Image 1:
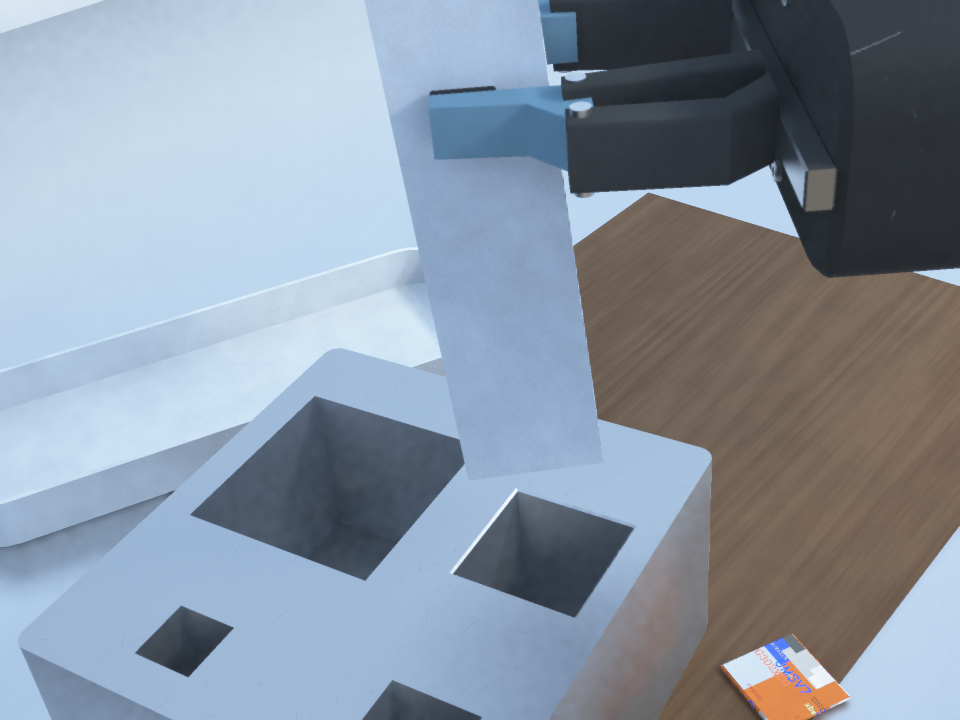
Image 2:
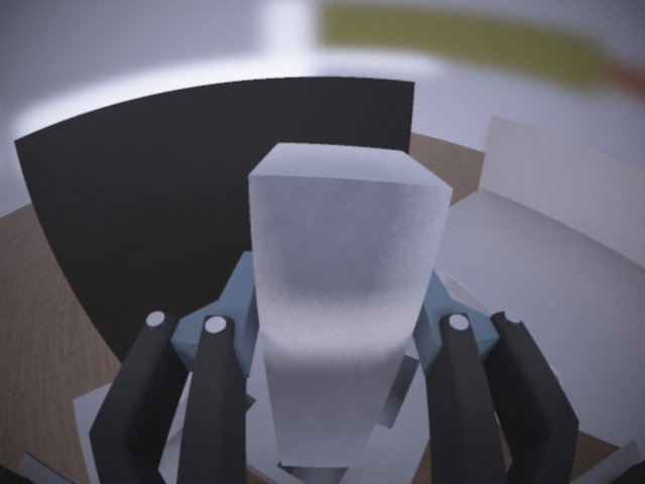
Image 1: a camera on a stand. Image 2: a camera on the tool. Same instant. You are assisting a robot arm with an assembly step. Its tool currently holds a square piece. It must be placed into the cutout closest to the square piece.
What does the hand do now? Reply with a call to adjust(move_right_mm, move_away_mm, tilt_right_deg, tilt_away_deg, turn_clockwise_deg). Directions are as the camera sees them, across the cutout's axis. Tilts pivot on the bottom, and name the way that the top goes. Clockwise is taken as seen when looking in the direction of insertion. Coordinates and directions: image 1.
adjust(0.5, -0.4, 5, -3, 30)

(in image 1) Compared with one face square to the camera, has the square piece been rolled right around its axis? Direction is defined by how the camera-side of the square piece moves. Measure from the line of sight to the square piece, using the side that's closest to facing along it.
no
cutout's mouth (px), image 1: (544, 548)
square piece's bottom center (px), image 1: (533, 431)
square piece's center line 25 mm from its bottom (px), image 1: (519, 356)
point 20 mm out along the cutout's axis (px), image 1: (540, 498)
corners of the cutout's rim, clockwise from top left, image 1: (517, 489), (633, 526), (574, 615), (452, 572)
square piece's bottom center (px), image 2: (318, 436)
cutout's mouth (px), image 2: (318, 457)
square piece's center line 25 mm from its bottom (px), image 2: (320, 416)
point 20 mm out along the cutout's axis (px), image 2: (318, 449)
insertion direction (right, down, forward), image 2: [0.00, 0.84, 0.54]
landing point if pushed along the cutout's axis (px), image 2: (319, 456)
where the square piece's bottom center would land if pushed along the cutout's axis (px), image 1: (542, 548)
